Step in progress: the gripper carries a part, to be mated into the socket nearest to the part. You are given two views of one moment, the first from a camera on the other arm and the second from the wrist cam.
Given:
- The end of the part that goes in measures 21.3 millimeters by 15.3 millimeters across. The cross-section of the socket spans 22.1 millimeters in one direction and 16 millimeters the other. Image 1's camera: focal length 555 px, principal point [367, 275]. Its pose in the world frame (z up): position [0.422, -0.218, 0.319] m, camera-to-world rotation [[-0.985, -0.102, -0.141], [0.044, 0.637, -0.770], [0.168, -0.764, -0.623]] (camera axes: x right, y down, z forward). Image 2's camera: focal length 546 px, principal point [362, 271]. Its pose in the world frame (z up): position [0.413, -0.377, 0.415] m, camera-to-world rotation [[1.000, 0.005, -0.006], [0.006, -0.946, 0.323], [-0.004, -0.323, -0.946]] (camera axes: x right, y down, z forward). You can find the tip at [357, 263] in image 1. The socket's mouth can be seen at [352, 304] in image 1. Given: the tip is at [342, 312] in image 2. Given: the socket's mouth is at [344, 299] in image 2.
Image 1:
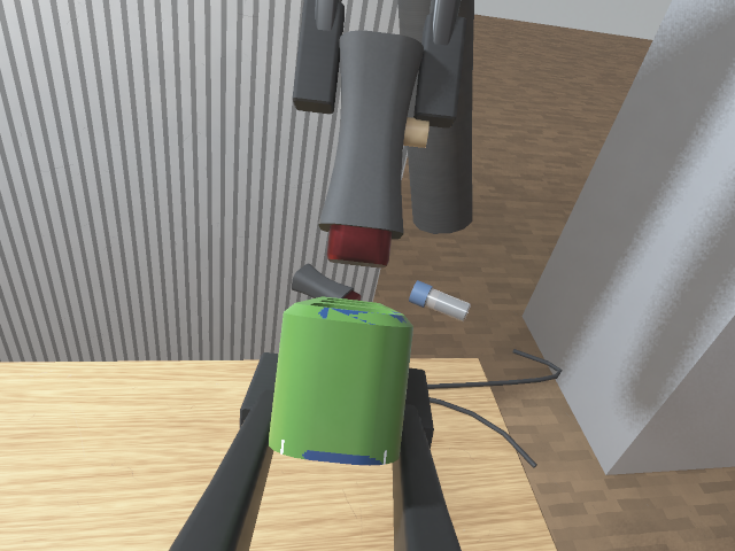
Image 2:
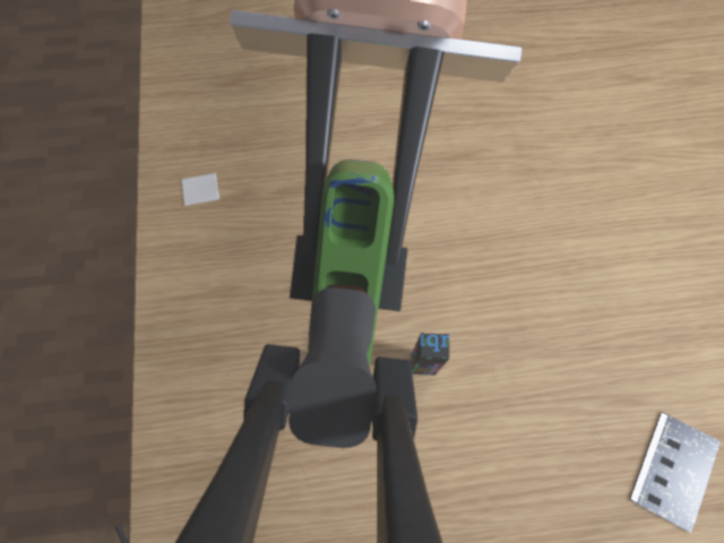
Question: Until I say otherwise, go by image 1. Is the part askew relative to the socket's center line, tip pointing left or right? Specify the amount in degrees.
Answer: 0°
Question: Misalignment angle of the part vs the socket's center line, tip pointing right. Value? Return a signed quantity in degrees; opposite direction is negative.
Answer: 0
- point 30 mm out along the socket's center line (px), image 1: [365, 187]
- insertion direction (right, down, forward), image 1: [-0.11, 0.99, -0.03]
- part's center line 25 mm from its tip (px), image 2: [338, 348]
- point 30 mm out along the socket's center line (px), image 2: [339, 340]
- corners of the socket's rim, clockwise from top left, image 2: [325, 269], [370, 274], [362, 329], [319, 324]
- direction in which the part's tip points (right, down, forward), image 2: [0.02, -0.37, 0.93]
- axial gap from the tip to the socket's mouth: 10 mm
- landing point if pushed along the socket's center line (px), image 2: [344, 299]
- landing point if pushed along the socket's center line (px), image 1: [352, 304]
